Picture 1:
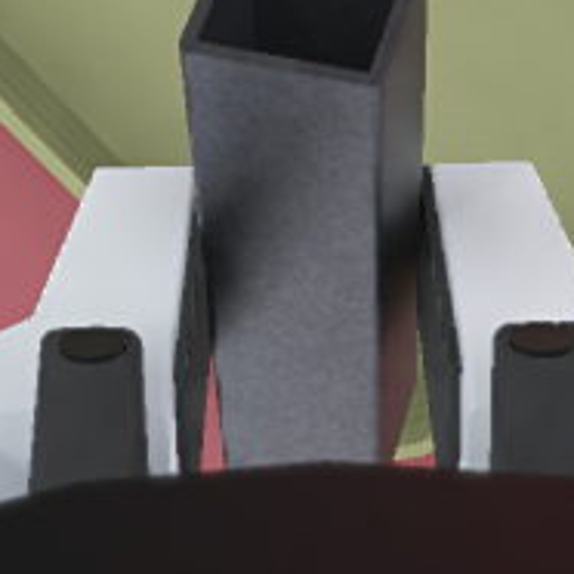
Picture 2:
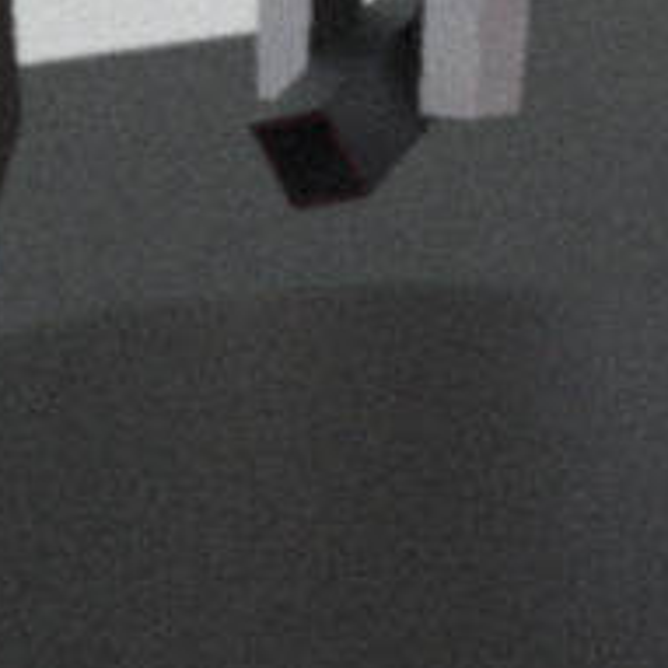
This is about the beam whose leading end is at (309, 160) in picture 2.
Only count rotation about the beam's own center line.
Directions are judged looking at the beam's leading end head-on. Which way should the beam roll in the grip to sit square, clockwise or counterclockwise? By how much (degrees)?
Clockwise, 16°

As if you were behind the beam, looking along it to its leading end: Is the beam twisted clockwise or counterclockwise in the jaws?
Clockwise

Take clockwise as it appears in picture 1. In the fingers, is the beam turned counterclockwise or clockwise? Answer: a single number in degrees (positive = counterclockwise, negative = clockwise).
-16

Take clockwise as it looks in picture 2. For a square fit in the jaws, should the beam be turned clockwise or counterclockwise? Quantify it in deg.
Clockwise, 16°
